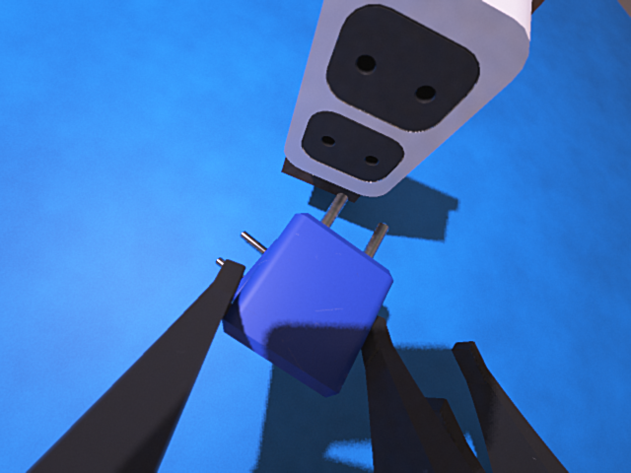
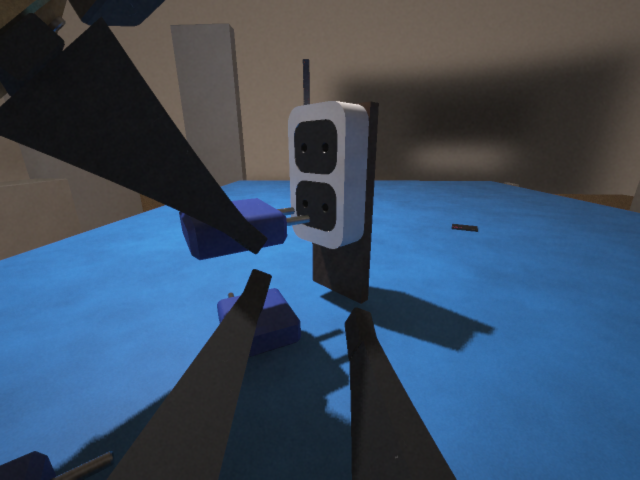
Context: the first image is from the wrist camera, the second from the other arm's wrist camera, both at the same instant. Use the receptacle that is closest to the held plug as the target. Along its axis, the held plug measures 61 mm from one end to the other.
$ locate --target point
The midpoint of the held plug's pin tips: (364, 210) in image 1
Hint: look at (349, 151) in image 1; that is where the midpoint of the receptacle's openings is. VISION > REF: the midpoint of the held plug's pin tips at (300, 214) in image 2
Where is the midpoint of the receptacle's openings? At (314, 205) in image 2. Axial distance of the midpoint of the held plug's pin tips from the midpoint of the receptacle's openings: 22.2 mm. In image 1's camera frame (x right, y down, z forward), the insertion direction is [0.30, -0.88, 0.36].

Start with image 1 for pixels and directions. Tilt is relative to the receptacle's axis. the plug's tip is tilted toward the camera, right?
no
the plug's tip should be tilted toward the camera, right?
yes
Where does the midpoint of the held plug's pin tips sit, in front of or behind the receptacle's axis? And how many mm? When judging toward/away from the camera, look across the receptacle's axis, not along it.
Behind, 3.0 mm
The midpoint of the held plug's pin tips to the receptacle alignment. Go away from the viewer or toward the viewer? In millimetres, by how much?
Toward, 3.0 mm
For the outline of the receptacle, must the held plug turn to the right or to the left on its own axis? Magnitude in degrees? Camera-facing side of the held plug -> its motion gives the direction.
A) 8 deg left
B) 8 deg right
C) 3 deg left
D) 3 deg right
C
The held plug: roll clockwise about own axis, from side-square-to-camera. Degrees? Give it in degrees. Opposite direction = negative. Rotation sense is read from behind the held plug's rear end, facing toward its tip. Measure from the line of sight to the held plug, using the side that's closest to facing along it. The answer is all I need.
12
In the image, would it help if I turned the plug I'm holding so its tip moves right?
No
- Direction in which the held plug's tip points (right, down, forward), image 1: [0.51, -0.78, 0.37]
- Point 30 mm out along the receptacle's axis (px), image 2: (276, 212)
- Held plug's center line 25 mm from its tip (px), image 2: (258, 220)
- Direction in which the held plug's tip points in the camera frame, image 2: [0.86, -0.18, 0.48]
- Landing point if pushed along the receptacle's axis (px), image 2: (328, 208)
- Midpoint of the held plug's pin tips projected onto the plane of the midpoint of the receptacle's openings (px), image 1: (377, 163)
